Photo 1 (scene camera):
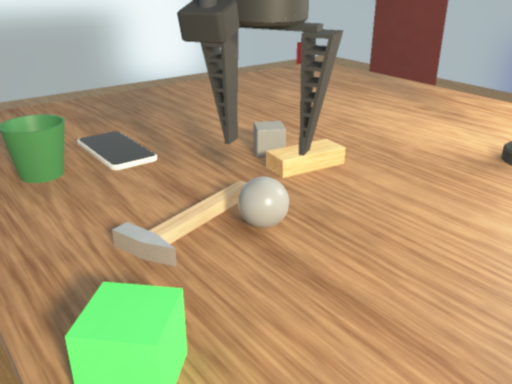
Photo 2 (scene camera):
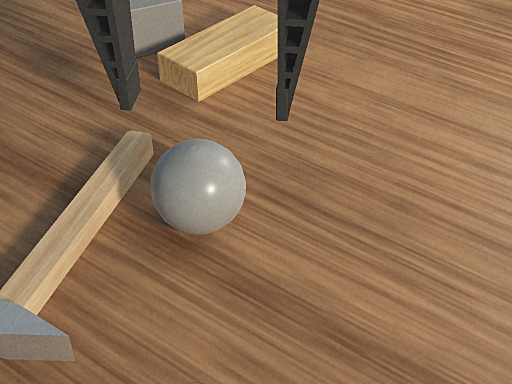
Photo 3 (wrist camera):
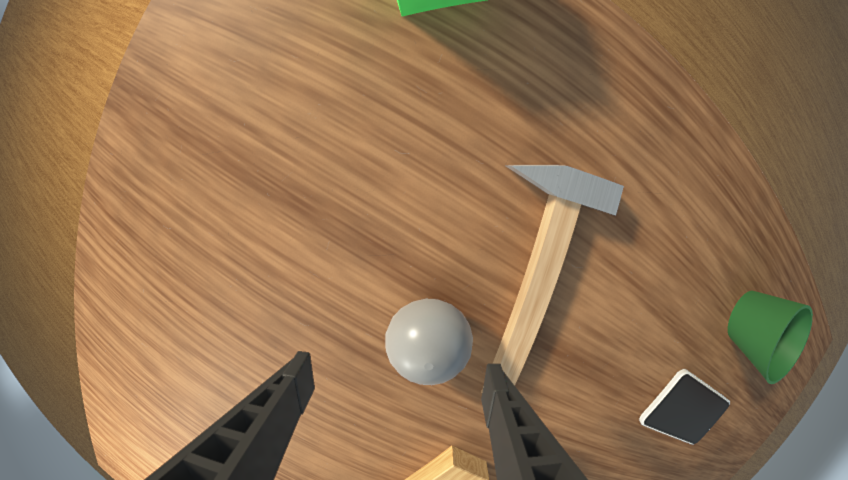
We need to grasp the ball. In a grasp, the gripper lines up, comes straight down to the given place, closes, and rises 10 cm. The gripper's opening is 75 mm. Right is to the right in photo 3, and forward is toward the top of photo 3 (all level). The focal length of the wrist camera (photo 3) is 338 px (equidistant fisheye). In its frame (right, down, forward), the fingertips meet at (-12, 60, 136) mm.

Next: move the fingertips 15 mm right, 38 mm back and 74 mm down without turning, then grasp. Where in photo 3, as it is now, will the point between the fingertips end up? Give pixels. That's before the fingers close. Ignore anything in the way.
(431, 358)

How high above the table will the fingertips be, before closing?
33 mm

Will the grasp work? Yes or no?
Yes

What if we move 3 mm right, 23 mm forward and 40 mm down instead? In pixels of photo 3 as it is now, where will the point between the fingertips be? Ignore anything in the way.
(407, 296)

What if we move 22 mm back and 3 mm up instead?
(398, 419)

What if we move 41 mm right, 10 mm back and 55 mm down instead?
(475, 336)

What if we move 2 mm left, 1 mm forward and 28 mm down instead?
(397, 344)
